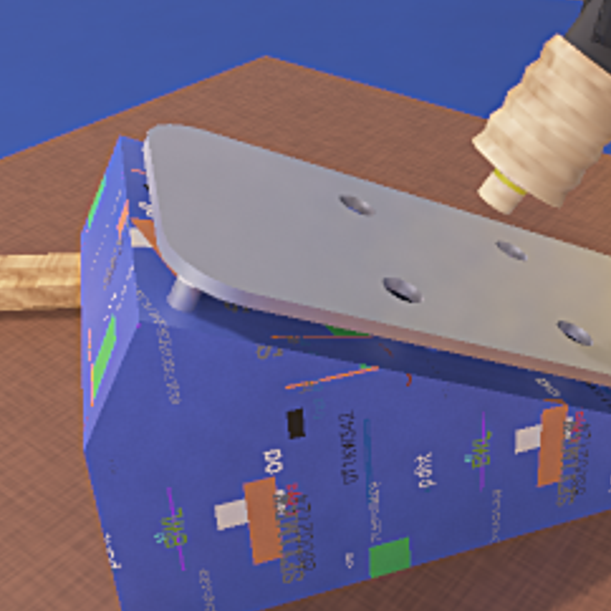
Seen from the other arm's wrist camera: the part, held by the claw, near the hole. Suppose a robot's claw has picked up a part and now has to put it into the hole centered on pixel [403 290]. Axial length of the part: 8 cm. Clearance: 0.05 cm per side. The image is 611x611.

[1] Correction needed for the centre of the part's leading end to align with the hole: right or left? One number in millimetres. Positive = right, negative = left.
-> -8
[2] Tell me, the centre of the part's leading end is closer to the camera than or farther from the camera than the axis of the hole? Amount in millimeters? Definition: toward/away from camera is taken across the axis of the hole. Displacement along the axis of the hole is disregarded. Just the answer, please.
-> 11 mm farther
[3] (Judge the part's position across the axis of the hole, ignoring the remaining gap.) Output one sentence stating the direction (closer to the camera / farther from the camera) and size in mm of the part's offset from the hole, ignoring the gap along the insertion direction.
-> The part is 11 mm farther from the camera.
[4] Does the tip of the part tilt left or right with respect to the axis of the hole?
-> left
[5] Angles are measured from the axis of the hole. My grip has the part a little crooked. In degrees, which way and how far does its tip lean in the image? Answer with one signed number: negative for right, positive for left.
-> 10°
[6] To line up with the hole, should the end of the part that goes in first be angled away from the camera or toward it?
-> away
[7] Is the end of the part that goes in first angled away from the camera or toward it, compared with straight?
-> toward
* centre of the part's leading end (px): (493, 202)
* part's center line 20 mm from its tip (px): (551, 128)
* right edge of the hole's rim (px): (423, 300)
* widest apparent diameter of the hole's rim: 45 px
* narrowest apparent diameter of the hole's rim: 18 px
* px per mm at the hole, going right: 4.8
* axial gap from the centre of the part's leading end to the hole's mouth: 22 mm
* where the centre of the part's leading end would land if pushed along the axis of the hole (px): (447, 290)
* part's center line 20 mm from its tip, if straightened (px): (537, 120)
